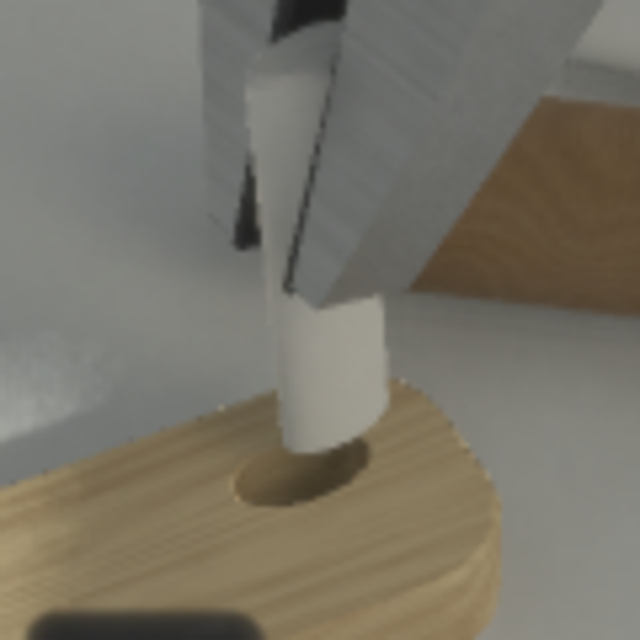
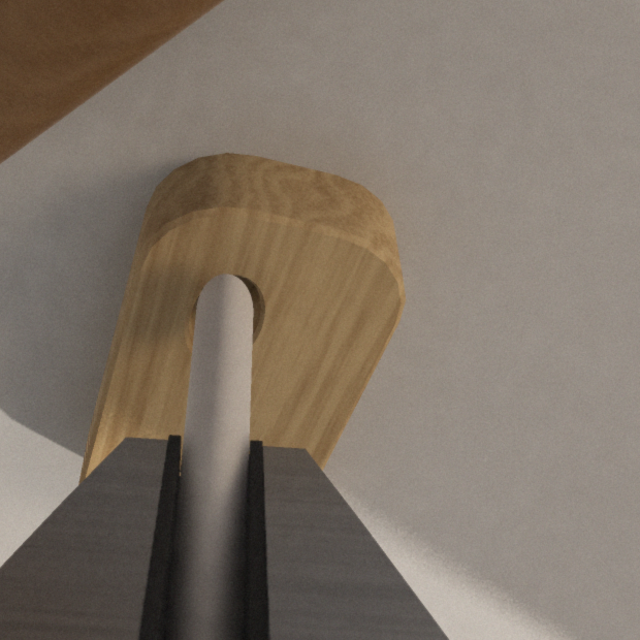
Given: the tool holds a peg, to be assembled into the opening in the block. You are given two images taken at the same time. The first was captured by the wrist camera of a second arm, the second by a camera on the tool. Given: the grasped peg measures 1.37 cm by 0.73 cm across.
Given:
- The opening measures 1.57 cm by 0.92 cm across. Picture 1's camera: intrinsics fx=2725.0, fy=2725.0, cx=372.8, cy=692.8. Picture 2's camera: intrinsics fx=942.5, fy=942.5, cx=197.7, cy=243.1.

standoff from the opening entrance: 3.4 mm
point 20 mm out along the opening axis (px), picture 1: [290, 337]

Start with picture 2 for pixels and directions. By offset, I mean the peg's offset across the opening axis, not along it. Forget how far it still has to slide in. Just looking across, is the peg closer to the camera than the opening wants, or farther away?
closer

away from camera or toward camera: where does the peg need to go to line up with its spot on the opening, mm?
away from camera, 5.2 mm
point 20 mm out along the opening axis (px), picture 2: [217, 437]
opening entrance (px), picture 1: [300, 468]
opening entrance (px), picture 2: [224, 321]

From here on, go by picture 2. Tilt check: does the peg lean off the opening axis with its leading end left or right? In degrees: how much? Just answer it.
0°
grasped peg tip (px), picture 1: [336, 425]
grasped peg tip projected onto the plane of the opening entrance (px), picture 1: [337, 446]
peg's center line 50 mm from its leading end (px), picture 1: [306, 64]
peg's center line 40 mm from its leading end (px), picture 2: [206, 597]
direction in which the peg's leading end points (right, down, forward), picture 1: [0.05, 0.62, 0.78]

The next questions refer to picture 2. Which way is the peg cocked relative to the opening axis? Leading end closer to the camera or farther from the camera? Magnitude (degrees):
closer, 1°
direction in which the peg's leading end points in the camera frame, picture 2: [0.07, -0.63, 0.77]

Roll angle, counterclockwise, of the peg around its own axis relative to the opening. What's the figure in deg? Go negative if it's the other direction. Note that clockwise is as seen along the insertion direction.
+12

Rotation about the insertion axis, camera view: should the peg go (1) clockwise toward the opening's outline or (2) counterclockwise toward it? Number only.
1
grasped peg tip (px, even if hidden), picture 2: [224, 309]
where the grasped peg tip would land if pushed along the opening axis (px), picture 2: [225, 292]
